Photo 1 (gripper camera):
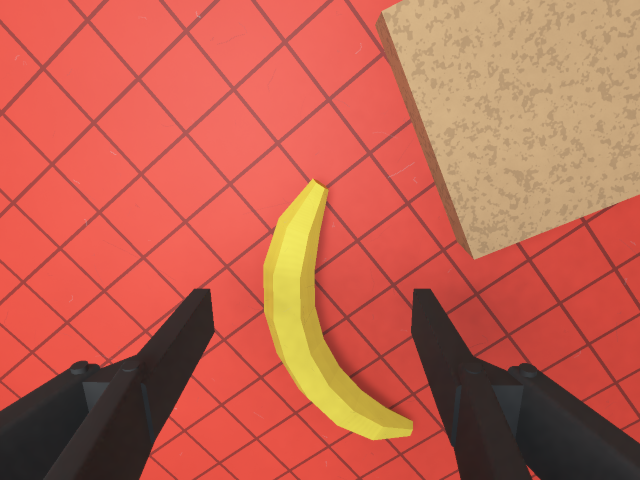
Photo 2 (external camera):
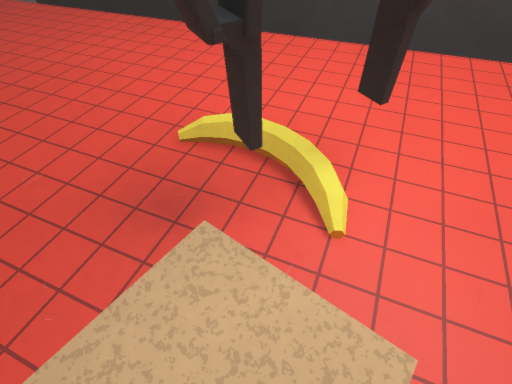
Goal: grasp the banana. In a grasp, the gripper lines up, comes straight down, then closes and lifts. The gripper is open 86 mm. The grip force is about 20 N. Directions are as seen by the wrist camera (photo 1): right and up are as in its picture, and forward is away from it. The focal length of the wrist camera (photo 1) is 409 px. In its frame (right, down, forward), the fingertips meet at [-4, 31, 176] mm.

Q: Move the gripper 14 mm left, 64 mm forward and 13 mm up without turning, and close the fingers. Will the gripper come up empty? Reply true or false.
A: false

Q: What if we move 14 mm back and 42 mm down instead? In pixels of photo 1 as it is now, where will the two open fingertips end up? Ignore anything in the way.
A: [203, 421] and [420, 423]

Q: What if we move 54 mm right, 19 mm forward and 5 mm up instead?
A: [334, 292] and [515, 292]
